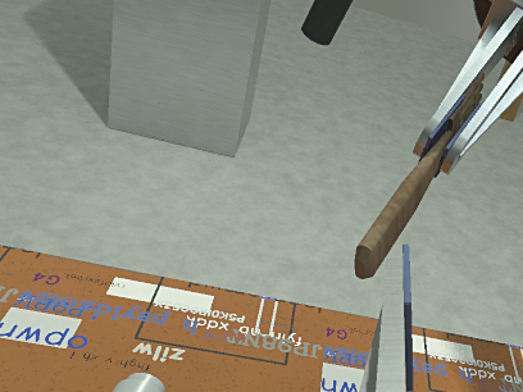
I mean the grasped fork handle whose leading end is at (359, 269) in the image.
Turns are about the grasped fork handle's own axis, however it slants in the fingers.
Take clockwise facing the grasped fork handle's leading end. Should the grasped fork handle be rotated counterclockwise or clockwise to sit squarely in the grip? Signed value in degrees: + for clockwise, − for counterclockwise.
17
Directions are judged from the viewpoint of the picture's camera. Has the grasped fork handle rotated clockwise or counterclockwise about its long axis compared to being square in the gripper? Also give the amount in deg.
17 degrees counterclockwise
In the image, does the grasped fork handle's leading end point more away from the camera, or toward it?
Toward
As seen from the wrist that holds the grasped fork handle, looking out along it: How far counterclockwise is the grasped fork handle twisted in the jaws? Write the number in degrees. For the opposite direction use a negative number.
-17
